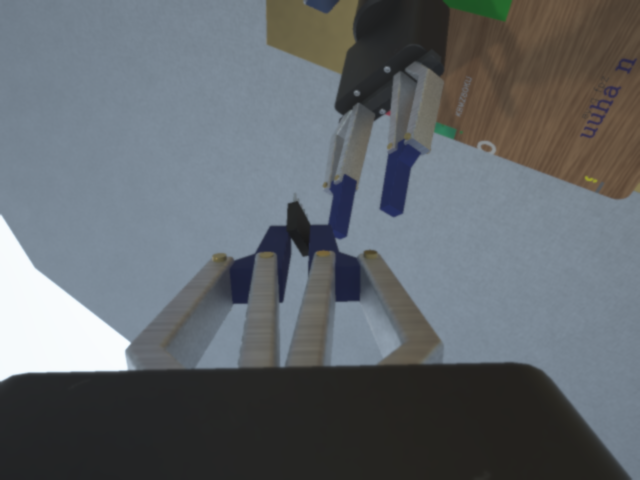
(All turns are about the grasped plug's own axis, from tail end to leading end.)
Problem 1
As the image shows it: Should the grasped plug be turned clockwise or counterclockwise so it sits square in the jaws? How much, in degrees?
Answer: Clockwise, 18°

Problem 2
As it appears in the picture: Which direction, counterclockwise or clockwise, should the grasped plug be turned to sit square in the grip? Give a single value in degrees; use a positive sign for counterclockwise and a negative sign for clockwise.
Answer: -18

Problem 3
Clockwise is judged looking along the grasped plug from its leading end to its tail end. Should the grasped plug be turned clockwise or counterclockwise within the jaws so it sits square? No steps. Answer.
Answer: Counterclockwise
